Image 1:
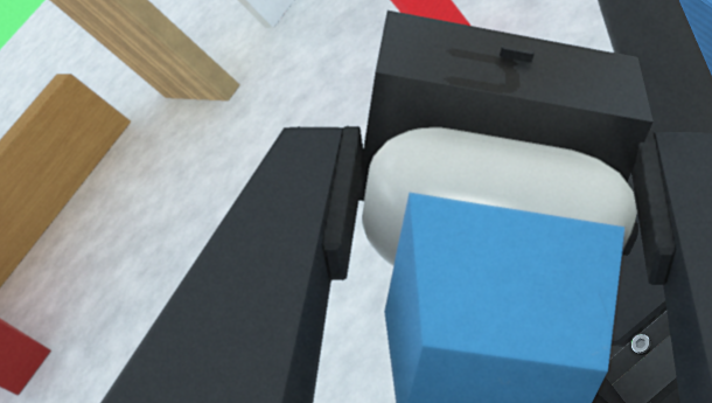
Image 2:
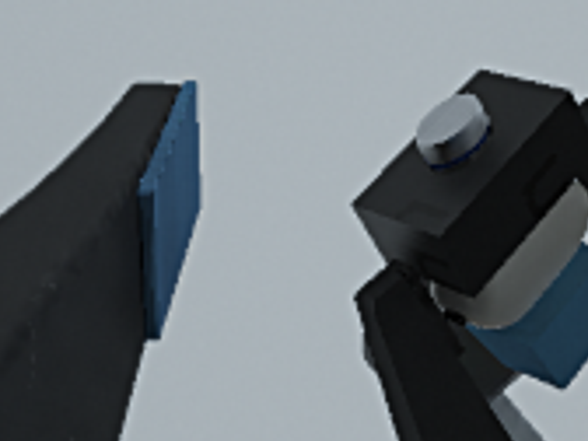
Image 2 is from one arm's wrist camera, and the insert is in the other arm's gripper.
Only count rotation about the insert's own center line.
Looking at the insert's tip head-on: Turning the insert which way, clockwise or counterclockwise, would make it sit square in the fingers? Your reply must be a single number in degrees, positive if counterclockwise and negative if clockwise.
-11
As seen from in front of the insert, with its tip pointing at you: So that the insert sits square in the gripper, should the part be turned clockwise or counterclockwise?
Clockwise
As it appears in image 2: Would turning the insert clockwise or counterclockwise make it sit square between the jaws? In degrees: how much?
Clockwise, 11 degrees
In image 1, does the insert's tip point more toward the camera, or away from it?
Away
